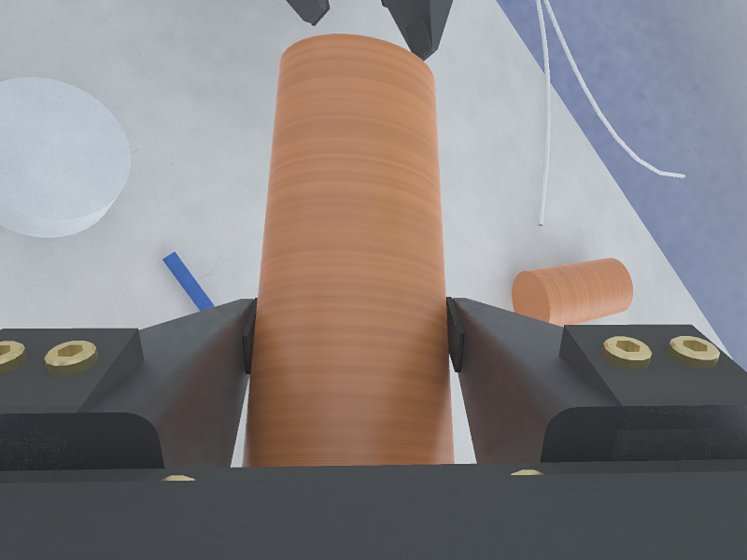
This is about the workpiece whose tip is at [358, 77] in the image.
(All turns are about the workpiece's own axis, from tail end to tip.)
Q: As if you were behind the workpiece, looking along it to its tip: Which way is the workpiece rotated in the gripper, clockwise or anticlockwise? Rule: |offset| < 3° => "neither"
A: clockwise
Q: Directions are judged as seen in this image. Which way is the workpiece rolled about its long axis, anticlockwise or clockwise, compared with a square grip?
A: clockwise
